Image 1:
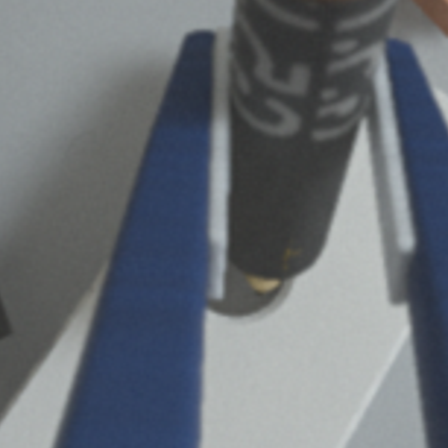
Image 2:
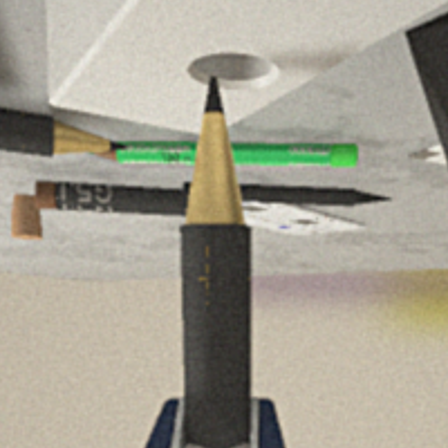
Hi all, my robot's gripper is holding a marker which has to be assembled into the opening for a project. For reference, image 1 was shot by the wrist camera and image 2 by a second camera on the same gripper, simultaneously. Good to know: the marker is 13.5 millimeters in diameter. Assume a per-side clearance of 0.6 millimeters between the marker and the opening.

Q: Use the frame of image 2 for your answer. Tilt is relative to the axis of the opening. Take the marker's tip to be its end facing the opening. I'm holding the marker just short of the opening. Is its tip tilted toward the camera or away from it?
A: Toward the camera.
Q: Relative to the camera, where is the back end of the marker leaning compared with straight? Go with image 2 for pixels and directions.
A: Away from the camera
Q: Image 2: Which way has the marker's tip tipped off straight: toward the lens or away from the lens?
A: Toward the lens, by 3°.
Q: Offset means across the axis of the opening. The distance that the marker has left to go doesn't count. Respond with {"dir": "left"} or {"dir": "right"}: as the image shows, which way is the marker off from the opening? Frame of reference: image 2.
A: {"dir": "left"}
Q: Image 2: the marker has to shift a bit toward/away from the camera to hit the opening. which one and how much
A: away, 4.2 mm
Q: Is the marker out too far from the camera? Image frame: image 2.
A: No
